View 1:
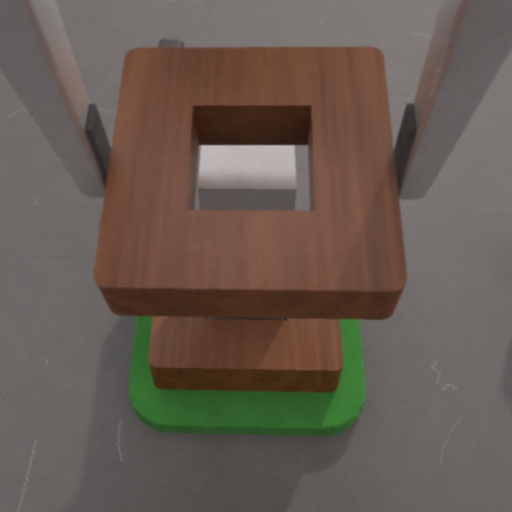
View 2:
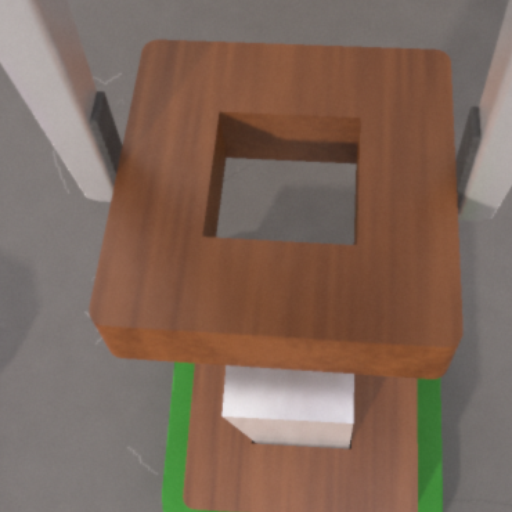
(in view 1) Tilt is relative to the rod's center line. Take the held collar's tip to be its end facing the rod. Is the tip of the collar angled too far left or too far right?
Too far right
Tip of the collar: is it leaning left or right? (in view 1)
Right.
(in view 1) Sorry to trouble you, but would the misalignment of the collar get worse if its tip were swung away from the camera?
Yes
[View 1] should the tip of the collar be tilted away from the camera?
no
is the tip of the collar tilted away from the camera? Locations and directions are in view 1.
yes
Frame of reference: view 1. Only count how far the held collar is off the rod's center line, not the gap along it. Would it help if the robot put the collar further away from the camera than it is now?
Yes
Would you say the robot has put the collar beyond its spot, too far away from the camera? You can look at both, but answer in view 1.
No
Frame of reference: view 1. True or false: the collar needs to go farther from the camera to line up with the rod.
True
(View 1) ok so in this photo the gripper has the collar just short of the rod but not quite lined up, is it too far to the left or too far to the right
too far to the right
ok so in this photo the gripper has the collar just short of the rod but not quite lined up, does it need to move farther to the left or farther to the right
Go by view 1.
farther to the left
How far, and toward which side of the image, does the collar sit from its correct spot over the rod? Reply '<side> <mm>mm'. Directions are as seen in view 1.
right 1.0mm
